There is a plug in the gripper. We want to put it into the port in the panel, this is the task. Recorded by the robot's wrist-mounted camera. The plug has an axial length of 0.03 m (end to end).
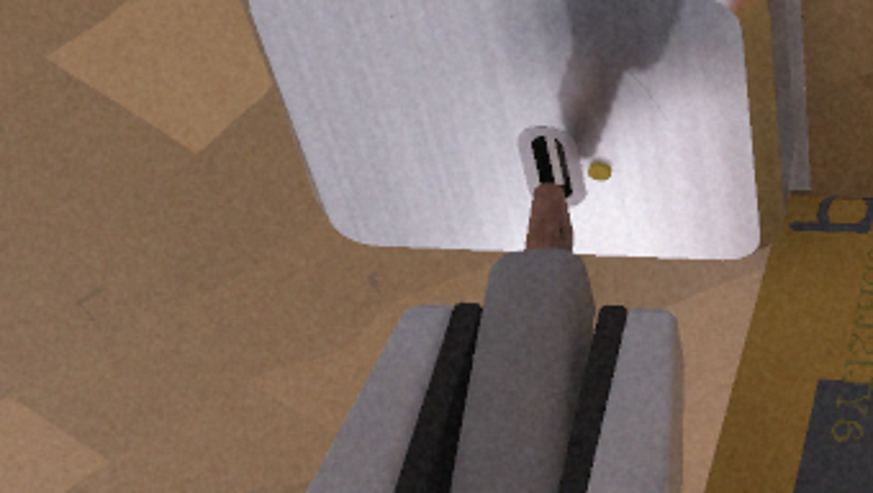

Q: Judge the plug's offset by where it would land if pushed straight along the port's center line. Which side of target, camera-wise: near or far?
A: Far.
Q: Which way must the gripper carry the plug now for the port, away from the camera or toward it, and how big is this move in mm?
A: Toward the camera, 0.8 mm.
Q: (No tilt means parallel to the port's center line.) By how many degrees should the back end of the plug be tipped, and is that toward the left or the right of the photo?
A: 7.4°, toward the left.
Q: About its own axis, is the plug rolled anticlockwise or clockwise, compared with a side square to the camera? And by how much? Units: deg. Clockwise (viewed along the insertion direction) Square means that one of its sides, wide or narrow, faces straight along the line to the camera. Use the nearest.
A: 13.4° anticlockwise
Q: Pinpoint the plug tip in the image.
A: (554, 212)
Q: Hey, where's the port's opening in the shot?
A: (552, 167)
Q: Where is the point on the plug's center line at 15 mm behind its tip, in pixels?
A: (531, 380)
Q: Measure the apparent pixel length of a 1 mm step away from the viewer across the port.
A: 7.2
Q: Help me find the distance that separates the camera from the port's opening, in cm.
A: 12.9 cm
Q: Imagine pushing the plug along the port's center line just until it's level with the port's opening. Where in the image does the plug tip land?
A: (565, 176)
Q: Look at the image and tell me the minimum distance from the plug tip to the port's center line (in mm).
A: 1.5
